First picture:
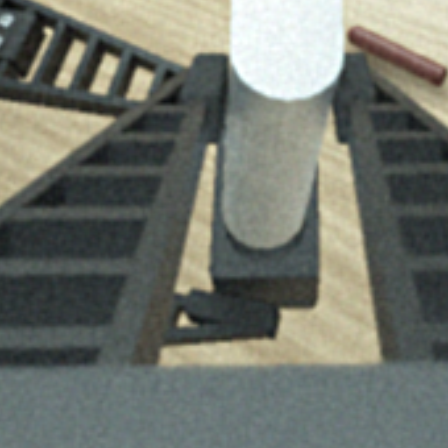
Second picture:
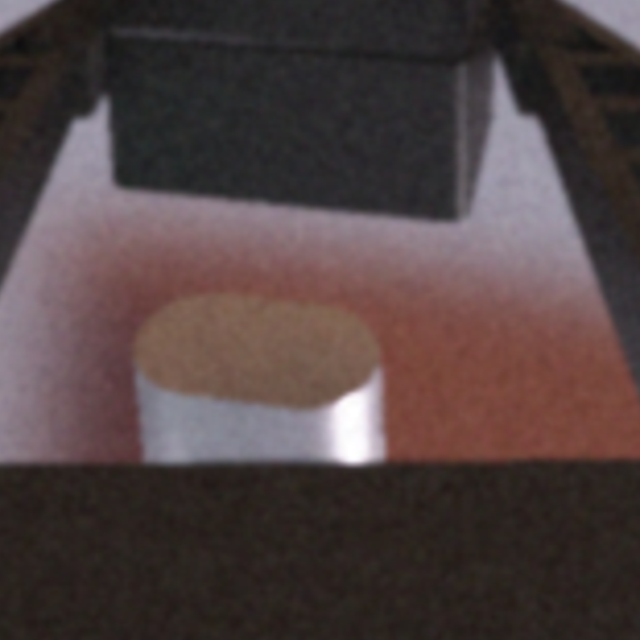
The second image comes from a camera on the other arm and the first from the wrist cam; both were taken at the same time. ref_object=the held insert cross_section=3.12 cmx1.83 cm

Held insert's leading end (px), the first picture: [264, 179]
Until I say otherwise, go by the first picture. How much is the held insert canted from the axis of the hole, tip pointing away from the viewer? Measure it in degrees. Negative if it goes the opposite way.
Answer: 0
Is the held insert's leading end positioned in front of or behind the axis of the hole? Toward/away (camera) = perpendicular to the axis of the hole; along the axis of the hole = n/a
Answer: In front
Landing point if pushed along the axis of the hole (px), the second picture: [247, 138]
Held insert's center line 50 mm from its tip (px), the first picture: [280, 64]
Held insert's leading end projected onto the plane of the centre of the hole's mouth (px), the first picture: [267, 228]
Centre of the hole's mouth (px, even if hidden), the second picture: [311, 146]
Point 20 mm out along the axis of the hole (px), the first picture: [264, 164]
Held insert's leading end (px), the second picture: [256, 348]
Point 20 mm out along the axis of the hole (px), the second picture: [315, 294]
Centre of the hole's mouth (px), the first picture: [266, 197]
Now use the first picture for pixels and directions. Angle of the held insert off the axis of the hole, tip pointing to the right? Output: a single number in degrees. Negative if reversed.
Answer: -5
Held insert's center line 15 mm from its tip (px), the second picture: [262, 442]
